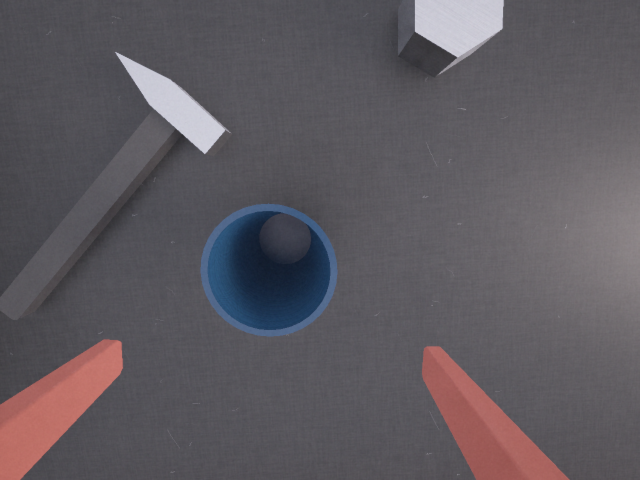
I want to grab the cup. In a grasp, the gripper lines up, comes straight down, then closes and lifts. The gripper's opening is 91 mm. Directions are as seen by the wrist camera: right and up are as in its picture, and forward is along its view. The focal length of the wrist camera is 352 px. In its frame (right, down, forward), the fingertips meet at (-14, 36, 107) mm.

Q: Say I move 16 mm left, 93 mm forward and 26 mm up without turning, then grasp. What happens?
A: It's held firmly, and lifts cleanly.
